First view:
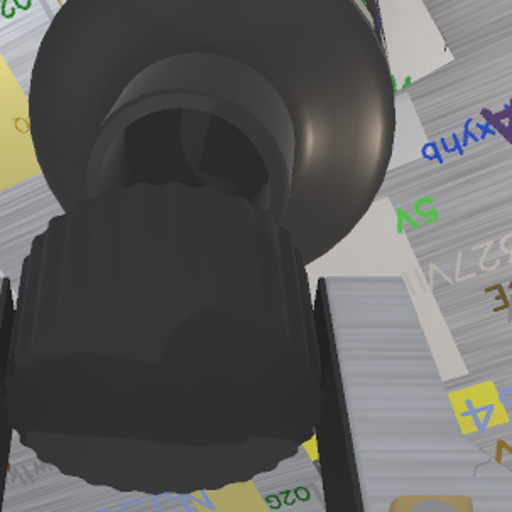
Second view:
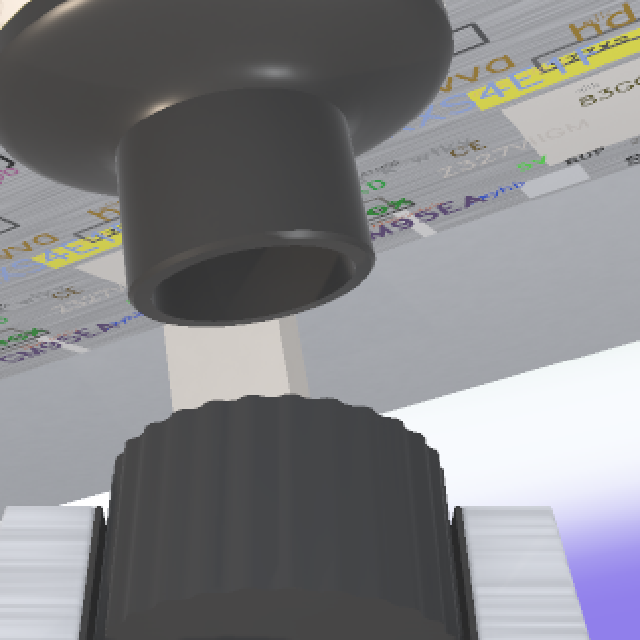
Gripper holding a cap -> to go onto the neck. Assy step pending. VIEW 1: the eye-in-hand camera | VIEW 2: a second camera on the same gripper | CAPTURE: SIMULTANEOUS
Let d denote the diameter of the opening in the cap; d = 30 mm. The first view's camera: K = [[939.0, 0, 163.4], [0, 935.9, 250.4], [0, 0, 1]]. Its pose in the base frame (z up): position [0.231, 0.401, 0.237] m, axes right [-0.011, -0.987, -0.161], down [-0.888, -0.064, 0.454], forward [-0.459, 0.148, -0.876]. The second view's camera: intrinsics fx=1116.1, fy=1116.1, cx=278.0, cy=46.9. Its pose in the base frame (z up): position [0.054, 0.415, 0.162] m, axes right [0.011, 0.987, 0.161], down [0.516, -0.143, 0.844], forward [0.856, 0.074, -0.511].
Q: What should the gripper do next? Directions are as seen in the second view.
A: Swing the cap's rear end 8° right and 18° away from the camera, pivoting on its leading end. Move the cap 0.7 mm right and 3.4 mm away from the camera. Then guide it straight on.
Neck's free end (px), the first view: (184, 190)
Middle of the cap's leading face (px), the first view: (164, 290)
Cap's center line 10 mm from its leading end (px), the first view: (164, 355)
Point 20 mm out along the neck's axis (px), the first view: (160, 256)
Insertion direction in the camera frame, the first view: [0.16, -0.45, 0.88]
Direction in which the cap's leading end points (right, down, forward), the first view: [0.00, -0.70, 0.71]
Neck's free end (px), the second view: (254, 285)
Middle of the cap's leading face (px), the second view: (278, 483)
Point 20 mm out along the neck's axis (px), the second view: (282, 464)
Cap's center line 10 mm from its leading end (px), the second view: (278, 582)
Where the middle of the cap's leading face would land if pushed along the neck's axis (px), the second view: (246, 277)
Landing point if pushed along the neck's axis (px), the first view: (189, 212)
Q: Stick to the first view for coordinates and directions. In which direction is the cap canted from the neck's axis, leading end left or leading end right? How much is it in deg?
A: 13° left
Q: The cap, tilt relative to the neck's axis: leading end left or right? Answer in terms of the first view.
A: Left
